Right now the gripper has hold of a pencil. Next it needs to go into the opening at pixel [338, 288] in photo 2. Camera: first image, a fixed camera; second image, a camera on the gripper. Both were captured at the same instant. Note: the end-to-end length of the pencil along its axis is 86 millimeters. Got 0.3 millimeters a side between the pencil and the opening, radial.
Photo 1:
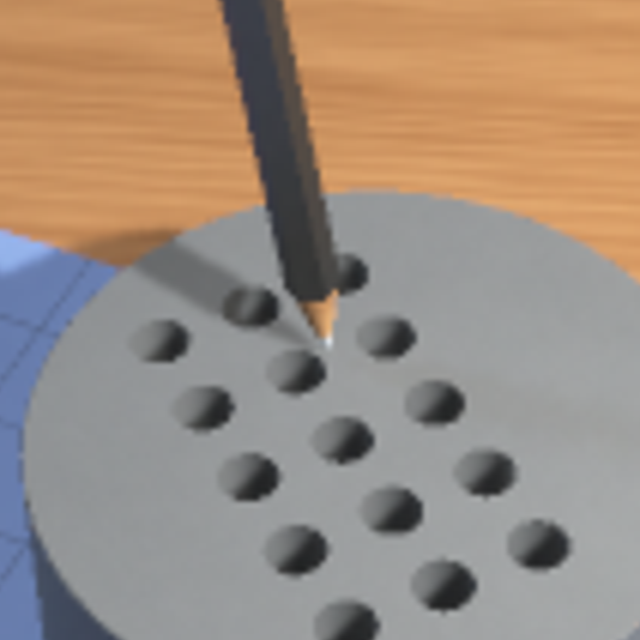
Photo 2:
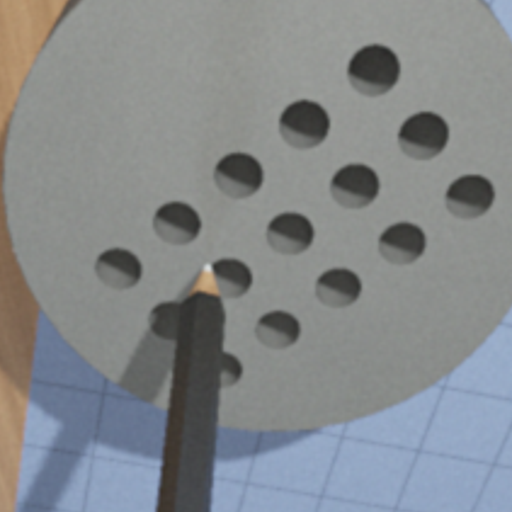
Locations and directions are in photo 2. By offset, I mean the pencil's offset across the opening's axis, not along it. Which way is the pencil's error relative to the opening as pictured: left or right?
Left
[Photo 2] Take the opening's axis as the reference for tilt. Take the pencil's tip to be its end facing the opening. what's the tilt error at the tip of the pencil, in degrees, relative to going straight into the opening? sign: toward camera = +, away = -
+9°
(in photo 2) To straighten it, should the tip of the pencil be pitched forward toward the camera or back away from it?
The tip should be pitched back away from the camera.
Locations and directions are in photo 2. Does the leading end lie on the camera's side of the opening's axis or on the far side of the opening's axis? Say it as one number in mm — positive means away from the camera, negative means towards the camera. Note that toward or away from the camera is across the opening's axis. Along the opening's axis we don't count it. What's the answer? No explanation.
-6.4
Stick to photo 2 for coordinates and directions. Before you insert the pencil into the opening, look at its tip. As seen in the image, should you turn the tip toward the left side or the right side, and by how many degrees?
The left side, 2 degrees
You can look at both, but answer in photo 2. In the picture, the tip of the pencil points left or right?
right
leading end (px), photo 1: (327, 347)
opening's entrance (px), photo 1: (248, 477)
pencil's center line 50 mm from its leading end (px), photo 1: (266, 71)
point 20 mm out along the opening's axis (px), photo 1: (243, 376)
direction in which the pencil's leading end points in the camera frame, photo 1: [0.14, 0.76, 0.64]
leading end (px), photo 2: (207, 265)
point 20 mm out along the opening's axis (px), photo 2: (345, 346)
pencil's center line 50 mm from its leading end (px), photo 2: (187, 471)
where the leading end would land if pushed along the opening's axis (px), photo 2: (208, 260)
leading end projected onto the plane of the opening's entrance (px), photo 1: (327, 356)
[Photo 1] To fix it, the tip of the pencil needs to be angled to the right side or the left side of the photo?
It needs to be angled to the left side.
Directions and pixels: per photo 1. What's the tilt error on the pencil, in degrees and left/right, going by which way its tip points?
8° right
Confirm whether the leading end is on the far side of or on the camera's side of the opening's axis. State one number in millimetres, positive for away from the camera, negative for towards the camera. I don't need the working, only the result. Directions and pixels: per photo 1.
+21.8
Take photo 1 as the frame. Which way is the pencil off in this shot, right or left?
It's off to the right.
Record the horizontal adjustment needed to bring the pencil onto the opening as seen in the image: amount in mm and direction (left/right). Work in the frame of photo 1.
11.5 mm left
